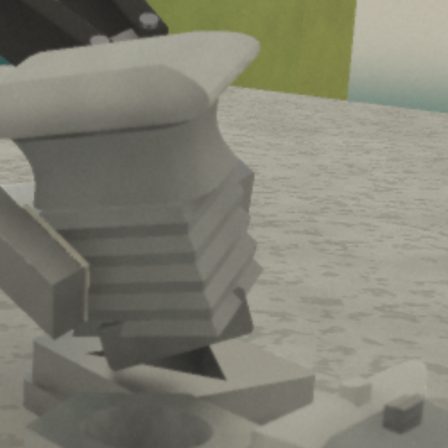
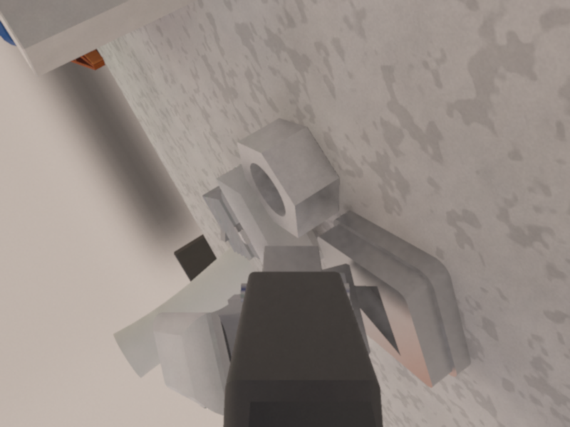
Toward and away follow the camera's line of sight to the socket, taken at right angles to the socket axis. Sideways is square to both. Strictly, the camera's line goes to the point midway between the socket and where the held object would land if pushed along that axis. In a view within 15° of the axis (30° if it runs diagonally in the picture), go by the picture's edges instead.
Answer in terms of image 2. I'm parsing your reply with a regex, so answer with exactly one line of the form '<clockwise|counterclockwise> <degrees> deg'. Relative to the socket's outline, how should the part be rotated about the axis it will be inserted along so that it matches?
clockwise 28.6 deg
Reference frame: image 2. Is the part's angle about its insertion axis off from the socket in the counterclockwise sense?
Yes.
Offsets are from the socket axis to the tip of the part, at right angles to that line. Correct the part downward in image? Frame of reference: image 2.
Yes
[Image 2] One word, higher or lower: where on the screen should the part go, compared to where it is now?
lower
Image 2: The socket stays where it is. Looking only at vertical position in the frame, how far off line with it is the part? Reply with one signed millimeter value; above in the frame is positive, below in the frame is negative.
+5.5 mm
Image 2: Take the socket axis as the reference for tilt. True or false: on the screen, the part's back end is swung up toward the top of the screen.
True
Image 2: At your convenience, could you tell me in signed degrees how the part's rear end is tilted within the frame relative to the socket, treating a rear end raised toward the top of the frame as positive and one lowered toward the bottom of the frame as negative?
+15.4°
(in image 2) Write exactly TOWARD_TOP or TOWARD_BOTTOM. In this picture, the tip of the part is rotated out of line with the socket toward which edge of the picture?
TOWARD_BOTTOM
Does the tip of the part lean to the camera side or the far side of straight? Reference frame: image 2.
It leans to the far side, by 16.4°.
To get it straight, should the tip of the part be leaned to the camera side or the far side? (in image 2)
Lean it 16.4° to the camera side.
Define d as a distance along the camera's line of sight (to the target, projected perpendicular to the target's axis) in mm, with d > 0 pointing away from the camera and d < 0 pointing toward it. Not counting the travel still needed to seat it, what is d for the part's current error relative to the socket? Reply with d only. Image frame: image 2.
1.9
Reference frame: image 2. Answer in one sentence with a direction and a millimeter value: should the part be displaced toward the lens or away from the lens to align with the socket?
It should be displaced 1.9 mm toward the lens.
